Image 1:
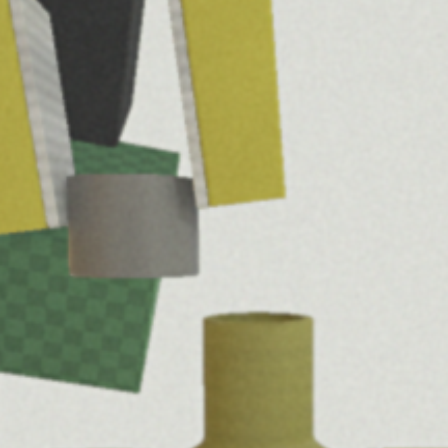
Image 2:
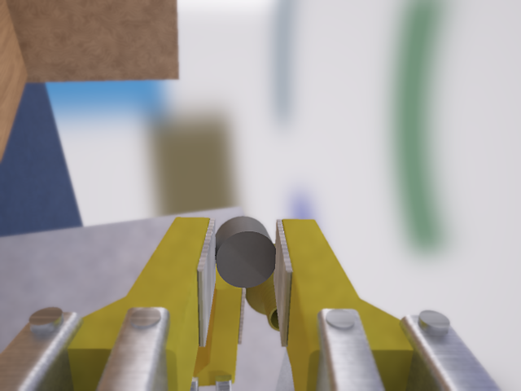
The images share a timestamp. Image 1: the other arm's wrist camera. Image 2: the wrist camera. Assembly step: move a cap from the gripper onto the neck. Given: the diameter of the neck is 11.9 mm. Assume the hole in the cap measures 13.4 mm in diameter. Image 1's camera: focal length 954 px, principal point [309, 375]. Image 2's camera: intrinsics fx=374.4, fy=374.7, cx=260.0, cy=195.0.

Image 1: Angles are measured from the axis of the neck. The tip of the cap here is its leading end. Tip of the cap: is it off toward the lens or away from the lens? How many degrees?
Toward the lens, 2°
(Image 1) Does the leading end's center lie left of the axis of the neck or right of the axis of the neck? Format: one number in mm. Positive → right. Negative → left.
-14.4
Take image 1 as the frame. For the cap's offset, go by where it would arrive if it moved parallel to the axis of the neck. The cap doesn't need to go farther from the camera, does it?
No, it doesn't.
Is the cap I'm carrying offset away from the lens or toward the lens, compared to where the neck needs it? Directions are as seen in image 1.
It's offset away from the lens.
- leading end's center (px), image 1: [135, 275]
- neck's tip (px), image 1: [258, 317]
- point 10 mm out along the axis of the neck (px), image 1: [257, 221]
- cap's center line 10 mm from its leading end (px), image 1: [134, 200]
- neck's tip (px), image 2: [284, 317]
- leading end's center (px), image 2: [241, 241]
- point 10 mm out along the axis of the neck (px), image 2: [291, 337]
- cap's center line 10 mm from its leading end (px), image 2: [245, 255]
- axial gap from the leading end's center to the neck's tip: 2.2 mm
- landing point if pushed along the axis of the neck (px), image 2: [241, 239]
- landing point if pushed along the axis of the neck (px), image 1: [135, 291]
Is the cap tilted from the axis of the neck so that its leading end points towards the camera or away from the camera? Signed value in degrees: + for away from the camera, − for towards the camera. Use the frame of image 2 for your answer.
2
